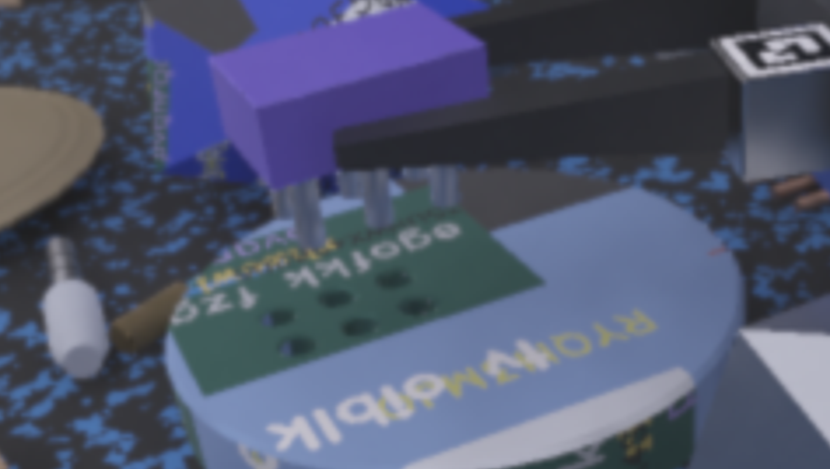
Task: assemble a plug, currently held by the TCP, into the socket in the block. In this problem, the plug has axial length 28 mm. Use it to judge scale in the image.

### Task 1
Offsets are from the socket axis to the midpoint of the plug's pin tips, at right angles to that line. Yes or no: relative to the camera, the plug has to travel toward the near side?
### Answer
No
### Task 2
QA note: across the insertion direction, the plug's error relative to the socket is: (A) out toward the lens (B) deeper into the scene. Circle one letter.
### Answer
A
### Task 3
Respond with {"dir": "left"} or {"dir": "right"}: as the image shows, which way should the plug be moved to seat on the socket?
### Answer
{"dir": "left"}
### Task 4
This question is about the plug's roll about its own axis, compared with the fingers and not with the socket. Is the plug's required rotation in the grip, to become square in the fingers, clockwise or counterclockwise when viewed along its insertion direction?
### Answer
Clockwise
